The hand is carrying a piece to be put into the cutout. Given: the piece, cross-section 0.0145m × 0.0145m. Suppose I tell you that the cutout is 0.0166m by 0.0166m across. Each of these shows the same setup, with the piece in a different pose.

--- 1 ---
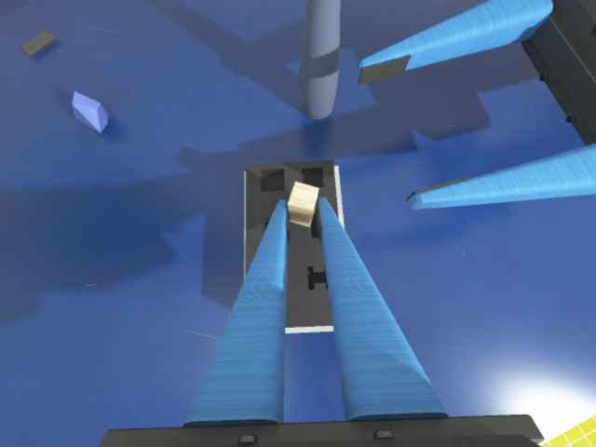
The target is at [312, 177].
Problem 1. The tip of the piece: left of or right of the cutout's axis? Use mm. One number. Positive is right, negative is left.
-7.4
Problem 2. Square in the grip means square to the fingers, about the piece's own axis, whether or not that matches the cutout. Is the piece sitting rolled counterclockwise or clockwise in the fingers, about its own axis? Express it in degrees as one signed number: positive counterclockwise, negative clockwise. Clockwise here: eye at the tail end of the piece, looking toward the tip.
-19.8
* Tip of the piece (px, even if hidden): [302, 215]

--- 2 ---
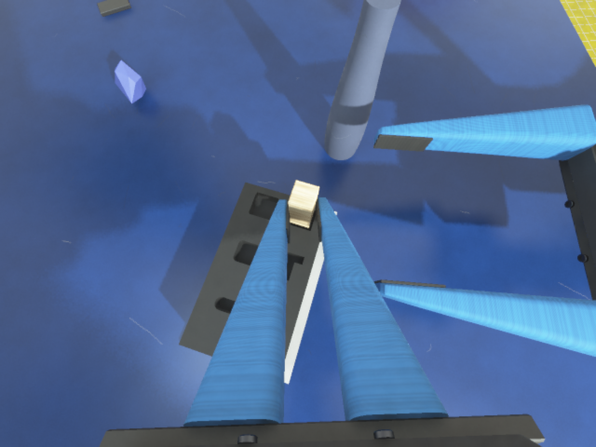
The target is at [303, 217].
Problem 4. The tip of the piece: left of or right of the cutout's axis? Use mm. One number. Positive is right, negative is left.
-1.0
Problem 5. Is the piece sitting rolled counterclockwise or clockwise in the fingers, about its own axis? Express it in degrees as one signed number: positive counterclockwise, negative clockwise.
-20.0
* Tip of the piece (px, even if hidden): [302, 216]

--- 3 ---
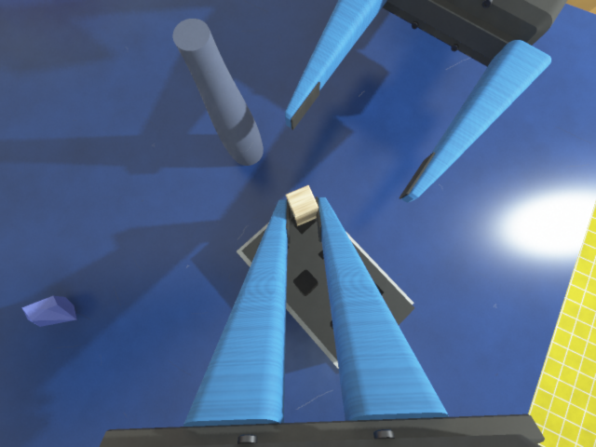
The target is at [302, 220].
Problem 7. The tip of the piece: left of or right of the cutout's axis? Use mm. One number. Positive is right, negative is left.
0.3
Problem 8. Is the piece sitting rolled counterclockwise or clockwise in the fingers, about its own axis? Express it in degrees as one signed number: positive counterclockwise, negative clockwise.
19.9
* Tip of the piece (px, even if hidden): [302, 213]

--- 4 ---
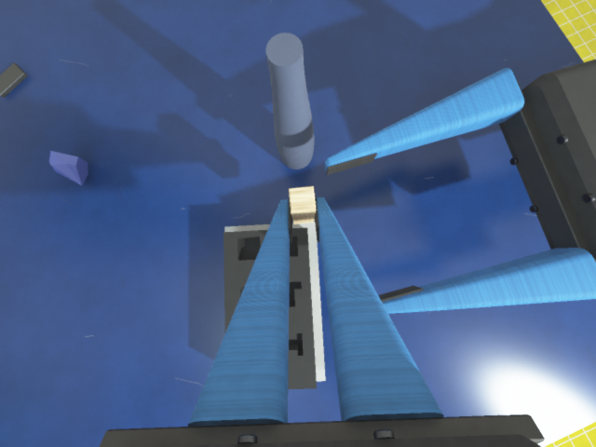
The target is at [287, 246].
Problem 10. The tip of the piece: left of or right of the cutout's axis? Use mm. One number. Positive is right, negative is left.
13.0
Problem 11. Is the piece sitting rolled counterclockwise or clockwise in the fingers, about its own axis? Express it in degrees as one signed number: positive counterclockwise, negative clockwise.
2.6
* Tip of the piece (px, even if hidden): [302, 213]

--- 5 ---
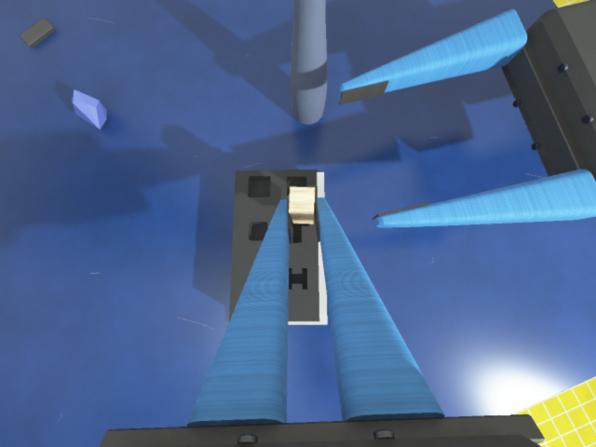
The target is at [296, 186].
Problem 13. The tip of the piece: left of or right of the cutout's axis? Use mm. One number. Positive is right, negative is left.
5.9
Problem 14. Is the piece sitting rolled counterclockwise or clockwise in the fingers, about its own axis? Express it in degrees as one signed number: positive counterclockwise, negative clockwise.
-5.6
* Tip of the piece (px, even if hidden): [303, 213]

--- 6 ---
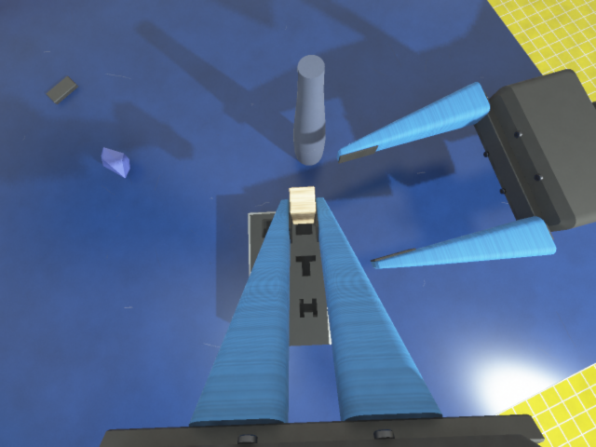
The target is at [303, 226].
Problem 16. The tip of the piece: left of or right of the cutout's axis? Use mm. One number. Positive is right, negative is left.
0.0
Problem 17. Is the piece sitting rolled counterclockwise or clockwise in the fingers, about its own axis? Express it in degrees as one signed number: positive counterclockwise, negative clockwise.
0.0
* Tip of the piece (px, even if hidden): [303, 213]

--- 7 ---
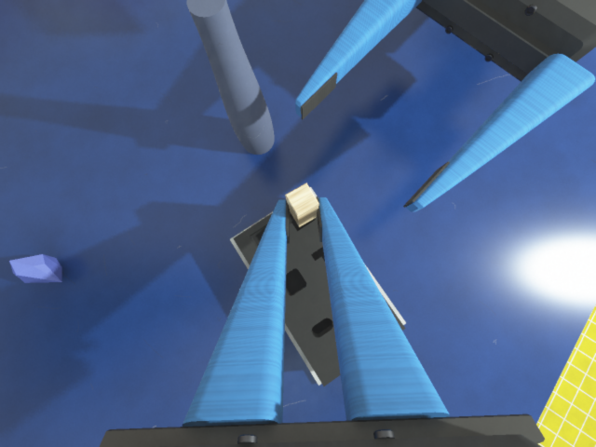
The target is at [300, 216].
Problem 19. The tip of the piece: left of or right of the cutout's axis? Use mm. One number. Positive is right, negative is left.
1.8
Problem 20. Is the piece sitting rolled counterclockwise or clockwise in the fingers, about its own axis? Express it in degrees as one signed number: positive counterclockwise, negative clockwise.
27.1
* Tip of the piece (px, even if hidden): [302, 213]

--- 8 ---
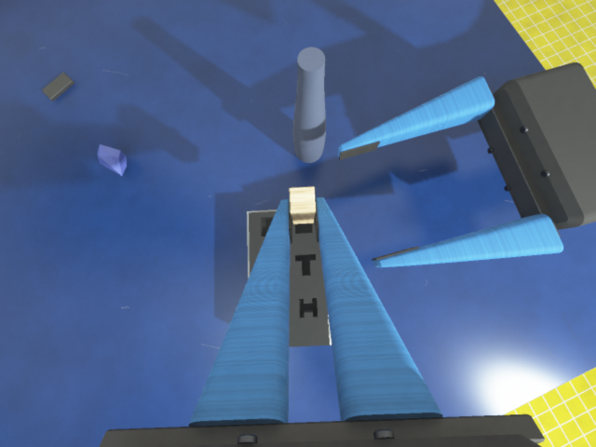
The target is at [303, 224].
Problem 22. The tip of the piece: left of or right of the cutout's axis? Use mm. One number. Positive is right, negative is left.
0.1
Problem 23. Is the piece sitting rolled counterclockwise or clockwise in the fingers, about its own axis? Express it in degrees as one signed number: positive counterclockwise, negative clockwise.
0.0
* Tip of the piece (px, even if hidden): [303, 213]
